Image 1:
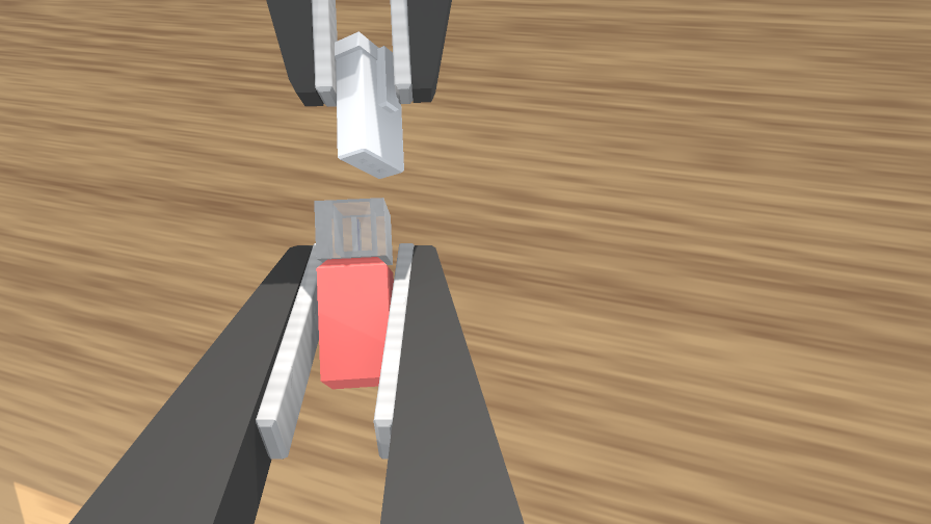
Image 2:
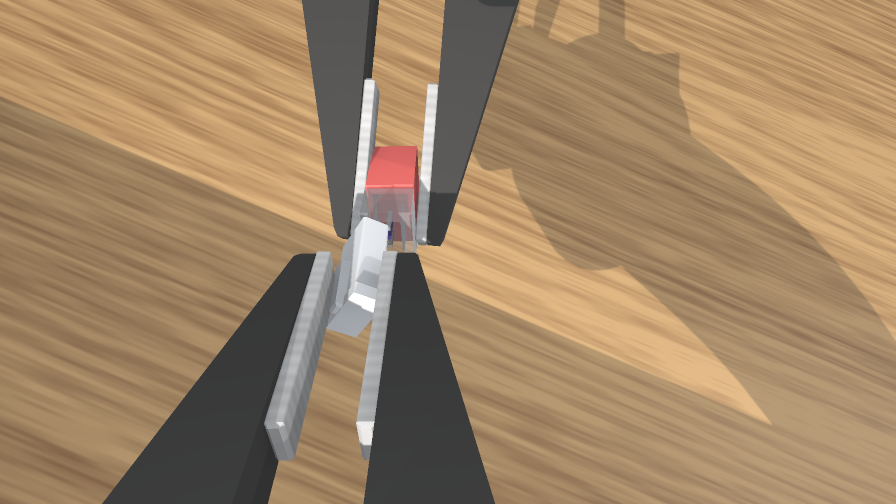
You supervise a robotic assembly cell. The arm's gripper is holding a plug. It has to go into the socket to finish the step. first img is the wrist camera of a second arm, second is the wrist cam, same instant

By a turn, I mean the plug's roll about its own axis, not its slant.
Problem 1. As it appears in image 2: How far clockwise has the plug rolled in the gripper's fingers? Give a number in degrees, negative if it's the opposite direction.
+32
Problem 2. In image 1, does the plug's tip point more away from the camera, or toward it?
toward
